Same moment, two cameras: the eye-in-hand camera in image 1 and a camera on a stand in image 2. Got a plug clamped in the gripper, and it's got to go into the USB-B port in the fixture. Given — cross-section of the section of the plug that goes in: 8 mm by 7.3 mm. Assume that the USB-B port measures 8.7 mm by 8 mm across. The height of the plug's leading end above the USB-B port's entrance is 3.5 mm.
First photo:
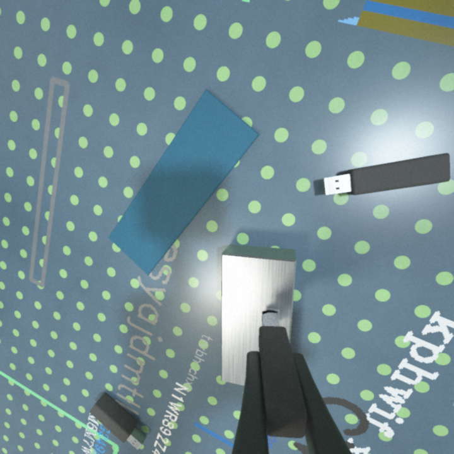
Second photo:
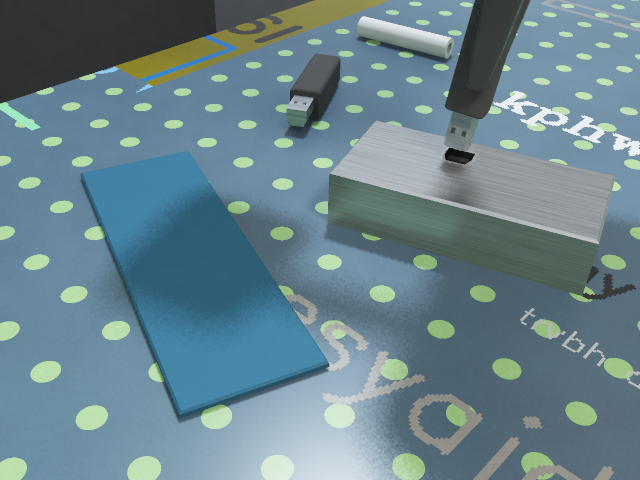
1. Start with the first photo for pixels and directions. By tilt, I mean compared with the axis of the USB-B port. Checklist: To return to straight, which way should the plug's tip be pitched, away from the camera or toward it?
The tip should be pitched 5° away from the camera.
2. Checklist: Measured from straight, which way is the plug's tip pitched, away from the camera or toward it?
The tip is pitched 5° toward the camera.
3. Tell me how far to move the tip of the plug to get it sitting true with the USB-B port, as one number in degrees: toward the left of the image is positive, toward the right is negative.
-11°
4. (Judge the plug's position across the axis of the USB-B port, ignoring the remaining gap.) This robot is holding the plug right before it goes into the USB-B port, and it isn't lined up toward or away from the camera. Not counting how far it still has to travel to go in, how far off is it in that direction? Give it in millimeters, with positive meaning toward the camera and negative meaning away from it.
+1.3 mm
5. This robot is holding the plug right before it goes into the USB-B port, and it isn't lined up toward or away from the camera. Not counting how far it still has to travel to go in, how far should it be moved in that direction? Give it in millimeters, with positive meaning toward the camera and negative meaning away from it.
-1.3 mm
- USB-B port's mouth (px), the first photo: (269, 317)
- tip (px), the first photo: (269, 319)
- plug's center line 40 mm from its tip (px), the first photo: (281, 396)
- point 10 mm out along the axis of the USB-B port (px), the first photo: (267, 329)
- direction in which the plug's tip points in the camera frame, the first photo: [0.07, -0.28, 0.96]
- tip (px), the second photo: (456, 145)
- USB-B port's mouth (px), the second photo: (458, 156)
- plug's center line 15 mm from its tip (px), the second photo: (469, 100)
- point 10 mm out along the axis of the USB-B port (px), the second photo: (463, 128)
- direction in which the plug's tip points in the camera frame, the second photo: [-0.19, 0.86, 0.48]
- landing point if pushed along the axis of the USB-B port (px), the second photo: (454, 155)
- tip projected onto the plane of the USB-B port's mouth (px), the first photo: (269, 315)
